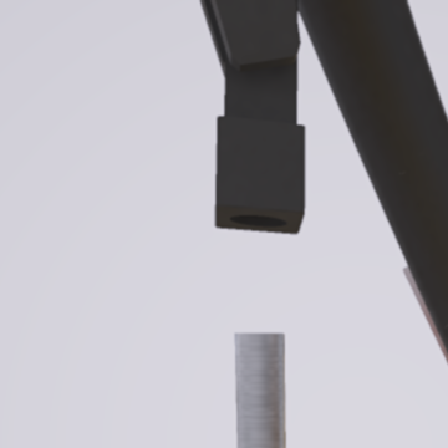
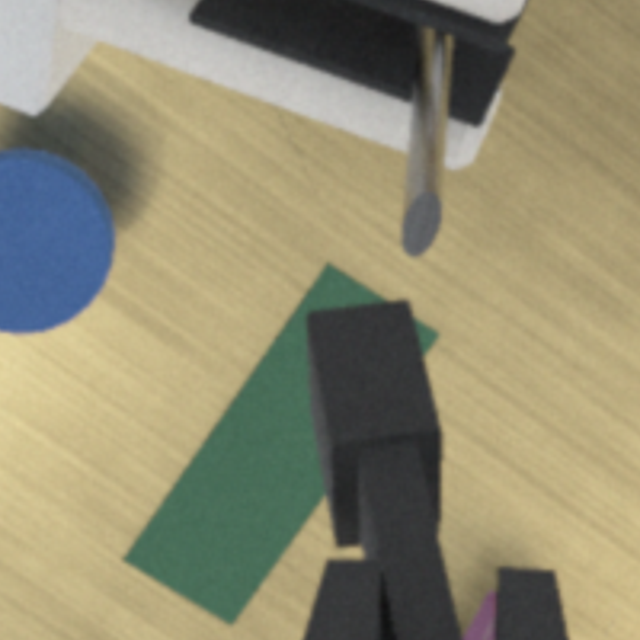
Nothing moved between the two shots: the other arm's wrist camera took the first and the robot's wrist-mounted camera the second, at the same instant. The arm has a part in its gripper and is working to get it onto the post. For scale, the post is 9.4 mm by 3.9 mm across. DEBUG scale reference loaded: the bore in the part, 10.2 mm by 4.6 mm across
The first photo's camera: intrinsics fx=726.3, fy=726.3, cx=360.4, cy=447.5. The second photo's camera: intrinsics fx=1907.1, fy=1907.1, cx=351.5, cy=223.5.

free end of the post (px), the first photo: (259, 333)
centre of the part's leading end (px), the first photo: (258, 221)
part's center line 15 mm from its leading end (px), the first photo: (260, 141)
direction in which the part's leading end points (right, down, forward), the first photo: [0.00, 0.99, -0.11]
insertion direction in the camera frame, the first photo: [0.00, 0.99, 0.12]
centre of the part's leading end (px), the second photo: (359, 357)
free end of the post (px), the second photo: (421, 224)
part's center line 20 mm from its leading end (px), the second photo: (394, 525)
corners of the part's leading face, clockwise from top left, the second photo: (305, 309), (410, 295), (409, 403), (310, 416)
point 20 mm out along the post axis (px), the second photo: (411, 364)
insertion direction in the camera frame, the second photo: [0.07, -0.67, 0.74]
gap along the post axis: 19.6 mm
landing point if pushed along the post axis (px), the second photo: (372, 222)
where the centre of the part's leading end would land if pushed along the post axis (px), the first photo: (260, 332)

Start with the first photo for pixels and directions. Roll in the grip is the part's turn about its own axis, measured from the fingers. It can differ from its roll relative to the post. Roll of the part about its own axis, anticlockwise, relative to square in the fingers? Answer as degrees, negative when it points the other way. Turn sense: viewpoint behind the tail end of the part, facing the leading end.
1

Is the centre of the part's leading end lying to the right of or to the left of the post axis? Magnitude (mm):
0.2 mm right

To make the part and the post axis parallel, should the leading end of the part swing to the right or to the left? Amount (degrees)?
2° right

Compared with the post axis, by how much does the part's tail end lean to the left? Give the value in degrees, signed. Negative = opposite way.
-2

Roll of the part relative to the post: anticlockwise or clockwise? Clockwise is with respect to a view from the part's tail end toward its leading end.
anticlockwise

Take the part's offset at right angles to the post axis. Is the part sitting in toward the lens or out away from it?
in

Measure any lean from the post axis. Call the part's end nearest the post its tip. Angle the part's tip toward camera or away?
away

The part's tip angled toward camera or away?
toward

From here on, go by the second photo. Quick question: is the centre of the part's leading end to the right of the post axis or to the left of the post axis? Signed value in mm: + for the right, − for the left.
-5.0

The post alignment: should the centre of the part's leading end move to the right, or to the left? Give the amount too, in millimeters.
5.0 mm right
